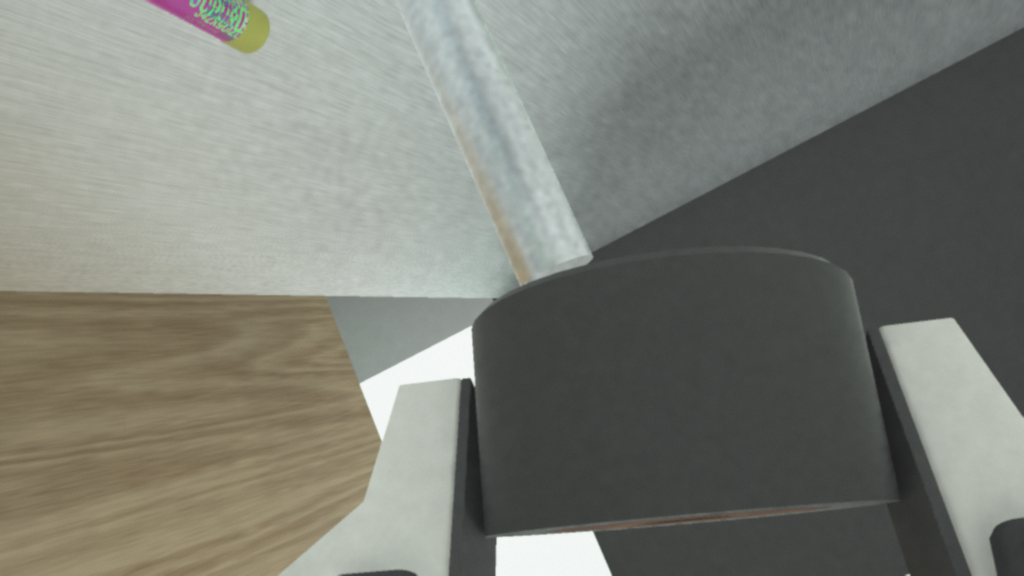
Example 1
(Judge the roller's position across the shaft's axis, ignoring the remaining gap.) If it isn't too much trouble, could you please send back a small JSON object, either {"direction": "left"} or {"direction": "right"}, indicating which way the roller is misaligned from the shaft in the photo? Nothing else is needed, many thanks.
{"direction": "right"}
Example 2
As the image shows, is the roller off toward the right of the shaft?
Yes
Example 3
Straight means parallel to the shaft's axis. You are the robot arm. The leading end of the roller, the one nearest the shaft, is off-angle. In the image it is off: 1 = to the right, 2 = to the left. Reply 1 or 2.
1
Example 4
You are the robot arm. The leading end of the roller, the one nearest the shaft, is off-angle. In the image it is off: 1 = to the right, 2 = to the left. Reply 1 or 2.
1
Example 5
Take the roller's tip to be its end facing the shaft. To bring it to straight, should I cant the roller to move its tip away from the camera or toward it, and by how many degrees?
Tip toward the camera, 10°
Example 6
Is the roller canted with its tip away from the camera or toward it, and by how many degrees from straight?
Tip away from the camera, 10°
